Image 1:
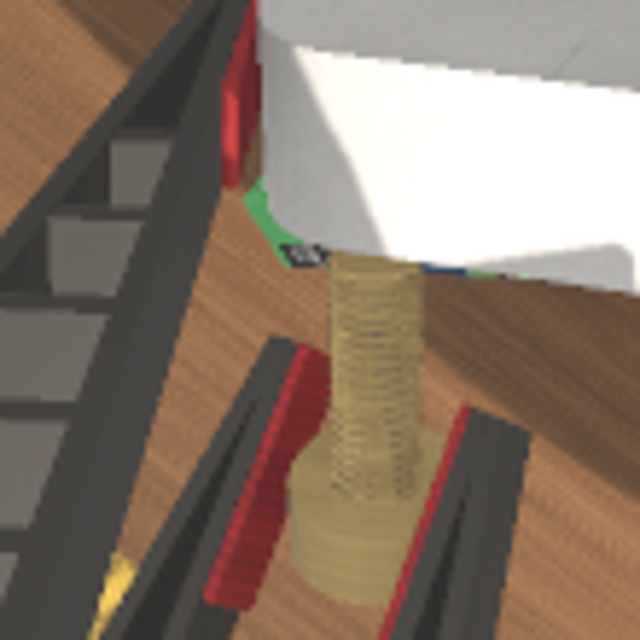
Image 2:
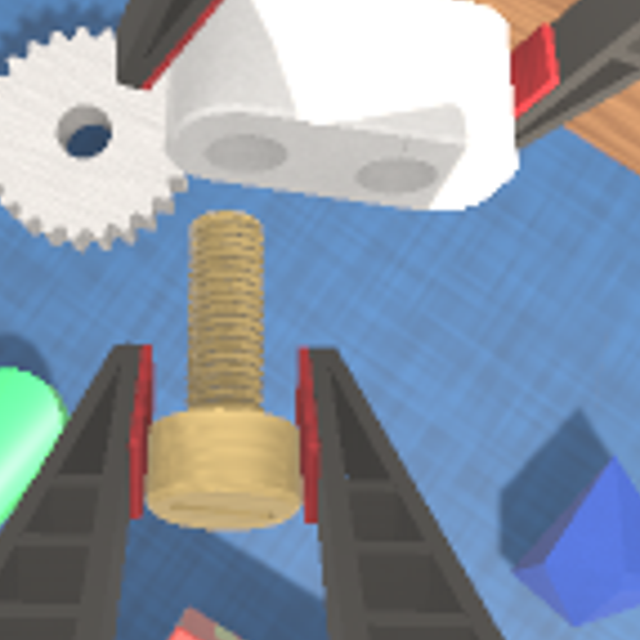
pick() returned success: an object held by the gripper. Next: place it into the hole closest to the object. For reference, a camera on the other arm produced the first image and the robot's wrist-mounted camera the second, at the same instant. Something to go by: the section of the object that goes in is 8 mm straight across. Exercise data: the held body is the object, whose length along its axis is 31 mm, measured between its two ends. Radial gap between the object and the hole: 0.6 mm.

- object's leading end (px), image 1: (375, 250)
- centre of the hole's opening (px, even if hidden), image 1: (387, 182)
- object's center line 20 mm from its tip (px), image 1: (376, 447)
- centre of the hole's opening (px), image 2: (246, 154)
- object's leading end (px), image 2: (226, 226)
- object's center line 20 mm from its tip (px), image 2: (224, 404)
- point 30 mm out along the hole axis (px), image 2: (241, 422)
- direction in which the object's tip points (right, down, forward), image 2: [0.03, -0.88, 0.47]
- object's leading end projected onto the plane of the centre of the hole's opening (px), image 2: (228, 158)
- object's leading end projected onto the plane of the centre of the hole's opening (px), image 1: (373, 168)
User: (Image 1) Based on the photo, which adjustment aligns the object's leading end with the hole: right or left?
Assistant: right
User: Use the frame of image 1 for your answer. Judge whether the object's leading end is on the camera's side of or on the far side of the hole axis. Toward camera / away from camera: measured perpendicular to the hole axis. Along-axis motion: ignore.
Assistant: far side
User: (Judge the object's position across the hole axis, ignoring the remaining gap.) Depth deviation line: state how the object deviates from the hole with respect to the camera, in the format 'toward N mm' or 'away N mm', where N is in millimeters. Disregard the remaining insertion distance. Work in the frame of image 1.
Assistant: away 2 mm
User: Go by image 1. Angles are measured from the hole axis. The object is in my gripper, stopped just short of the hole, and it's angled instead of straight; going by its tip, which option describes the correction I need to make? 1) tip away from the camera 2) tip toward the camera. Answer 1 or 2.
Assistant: 2
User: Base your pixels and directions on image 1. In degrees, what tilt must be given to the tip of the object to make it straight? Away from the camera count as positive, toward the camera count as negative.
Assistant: -2°
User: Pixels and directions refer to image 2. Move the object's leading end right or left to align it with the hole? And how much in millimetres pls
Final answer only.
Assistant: 2 mm right
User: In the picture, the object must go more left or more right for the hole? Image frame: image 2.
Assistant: More right
